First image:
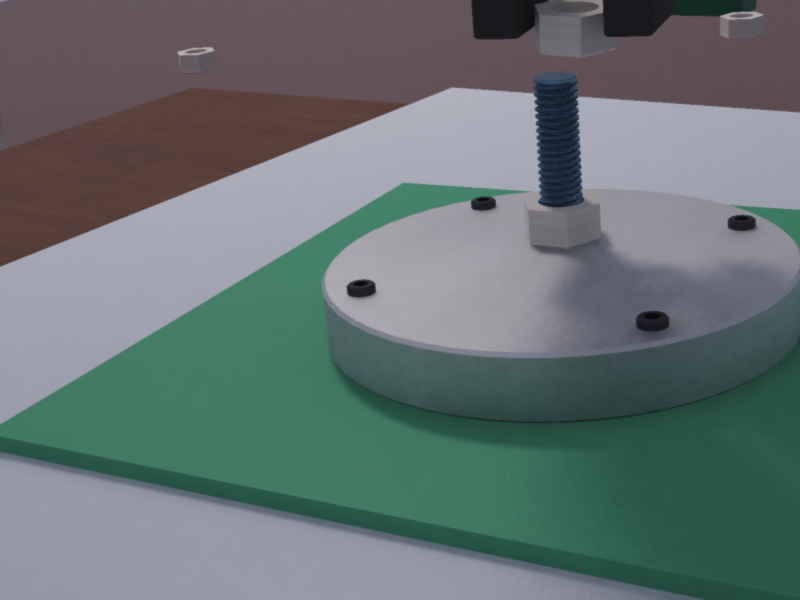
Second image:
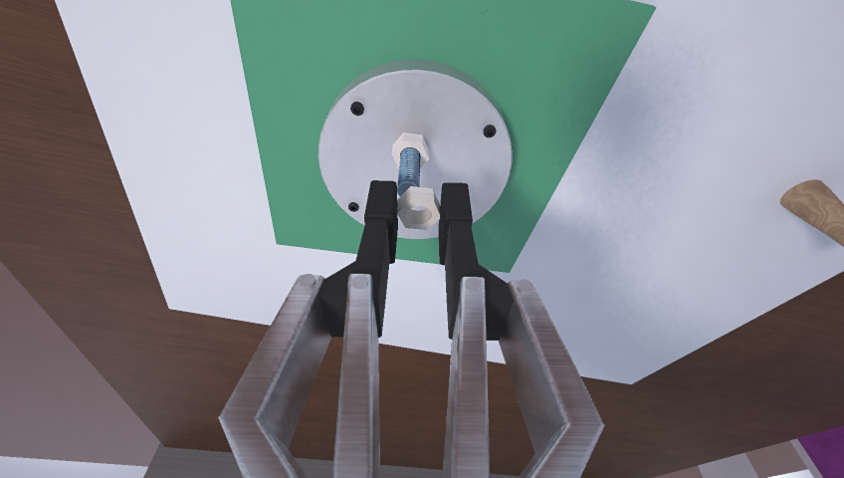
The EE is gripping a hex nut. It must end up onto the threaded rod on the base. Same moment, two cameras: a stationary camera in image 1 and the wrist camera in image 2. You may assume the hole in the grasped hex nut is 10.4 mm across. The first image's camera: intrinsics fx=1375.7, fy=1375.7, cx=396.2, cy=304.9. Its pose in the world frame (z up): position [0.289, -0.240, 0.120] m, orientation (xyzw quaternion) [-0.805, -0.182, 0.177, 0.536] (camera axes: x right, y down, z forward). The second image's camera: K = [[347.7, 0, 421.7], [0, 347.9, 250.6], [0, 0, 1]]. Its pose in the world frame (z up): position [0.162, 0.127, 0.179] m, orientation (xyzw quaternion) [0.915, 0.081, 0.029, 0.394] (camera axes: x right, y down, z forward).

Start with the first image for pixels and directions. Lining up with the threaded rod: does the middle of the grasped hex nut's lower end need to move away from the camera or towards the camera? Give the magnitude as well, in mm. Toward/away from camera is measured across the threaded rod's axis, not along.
1.4 mm away

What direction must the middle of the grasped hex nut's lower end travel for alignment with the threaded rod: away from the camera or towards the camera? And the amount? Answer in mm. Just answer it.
1.4 mm away

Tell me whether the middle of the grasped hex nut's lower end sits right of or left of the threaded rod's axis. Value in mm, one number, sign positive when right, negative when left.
4.5

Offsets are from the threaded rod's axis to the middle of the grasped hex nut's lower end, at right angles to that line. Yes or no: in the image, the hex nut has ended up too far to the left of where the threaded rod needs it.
No

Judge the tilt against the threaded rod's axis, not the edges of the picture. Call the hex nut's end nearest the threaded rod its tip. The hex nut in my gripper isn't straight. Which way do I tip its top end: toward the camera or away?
Away from the camera.

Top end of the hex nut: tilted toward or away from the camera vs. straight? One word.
toward

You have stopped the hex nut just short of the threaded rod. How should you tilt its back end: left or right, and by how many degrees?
Left, 2°

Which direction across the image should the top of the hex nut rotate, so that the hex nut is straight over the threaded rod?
Left
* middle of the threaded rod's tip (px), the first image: [555, 75]
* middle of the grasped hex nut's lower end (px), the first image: [574, 46]
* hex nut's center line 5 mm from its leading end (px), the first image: [574, 23]
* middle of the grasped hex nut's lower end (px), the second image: [418, 201]
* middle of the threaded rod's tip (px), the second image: [408, 191]
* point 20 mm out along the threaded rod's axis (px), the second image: [406, 222]
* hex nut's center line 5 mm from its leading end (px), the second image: [418, 209]
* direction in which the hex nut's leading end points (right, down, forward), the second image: [-0.04, -0.77, 0.64]
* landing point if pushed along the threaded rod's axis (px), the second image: [418, 192]
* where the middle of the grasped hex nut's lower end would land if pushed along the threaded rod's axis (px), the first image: [576, 75]

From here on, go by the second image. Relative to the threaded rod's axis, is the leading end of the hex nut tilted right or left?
left

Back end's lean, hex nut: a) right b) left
a
